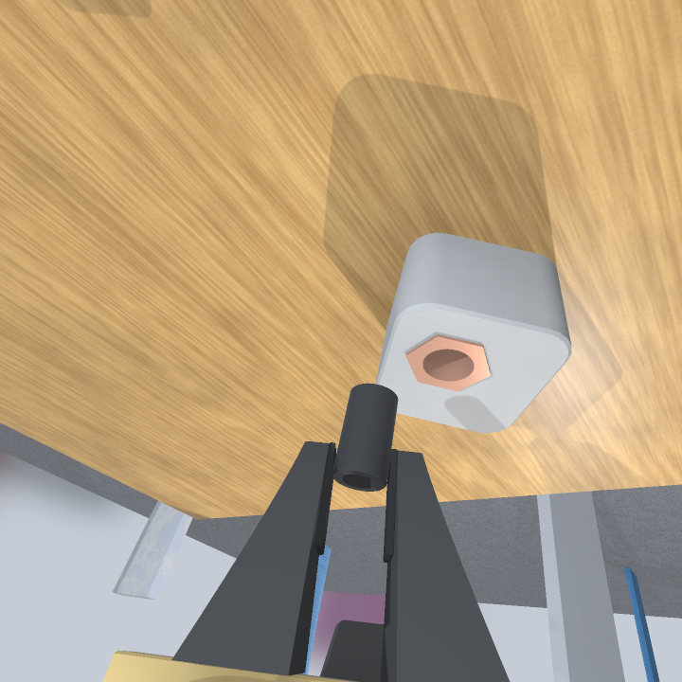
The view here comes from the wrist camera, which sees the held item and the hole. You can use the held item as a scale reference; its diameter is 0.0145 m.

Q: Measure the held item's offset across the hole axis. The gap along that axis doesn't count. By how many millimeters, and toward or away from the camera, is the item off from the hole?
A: 13.6 mm toward the camera.
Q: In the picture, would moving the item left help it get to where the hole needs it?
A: No
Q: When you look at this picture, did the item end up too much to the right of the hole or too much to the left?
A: left
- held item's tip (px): (373, 397)
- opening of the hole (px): (448, 365)
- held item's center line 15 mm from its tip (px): (365, 443)
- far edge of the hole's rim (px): (444, 380)
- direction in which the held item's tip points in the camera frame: [0.19, -0.78, 0.60]
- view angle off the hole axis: 51 degrees
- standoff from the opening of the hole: 26.8 mm
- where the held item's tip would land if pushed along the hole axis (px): (386, 332)
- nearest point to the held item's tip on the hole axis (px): (444, 431)
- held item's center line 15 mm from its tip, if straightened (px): (365, 441)
